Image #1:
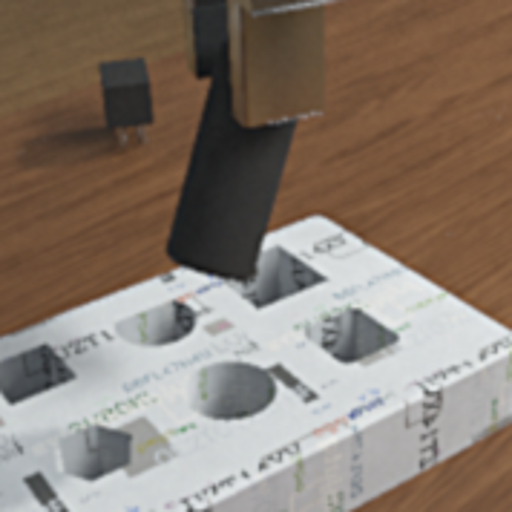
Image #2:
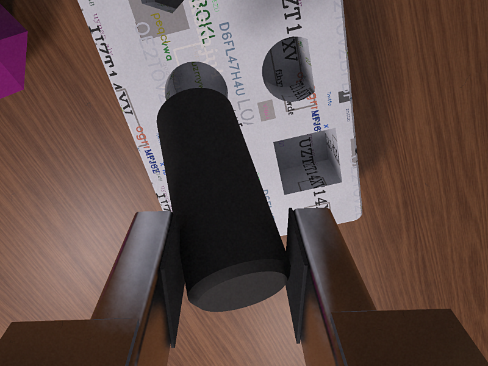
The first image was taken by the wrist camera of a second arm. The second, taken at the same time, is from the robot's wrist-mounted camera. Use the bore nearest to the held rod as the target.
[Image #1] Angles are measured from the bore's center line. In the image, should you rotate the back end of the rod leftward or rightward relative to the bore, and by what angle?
Leftward, 19°
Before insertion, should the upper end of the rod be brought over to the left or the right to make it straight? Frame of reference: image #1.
left
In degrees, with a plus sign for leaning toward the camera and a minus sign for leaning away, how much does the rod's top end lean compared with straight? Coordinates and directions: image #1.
-21°
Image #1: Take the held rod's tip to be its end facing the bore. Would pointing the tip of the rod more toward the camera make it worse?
Yes
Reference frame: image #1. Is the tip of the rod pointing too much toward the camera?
Yes
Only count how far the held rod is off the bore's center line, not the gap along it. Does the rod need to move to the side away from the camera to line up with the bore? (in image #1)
No
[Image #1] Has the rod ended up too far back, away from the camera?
Yes
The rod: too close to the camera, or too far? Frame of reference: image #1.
Too far
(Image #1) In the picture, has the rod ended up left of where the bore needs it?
Yes
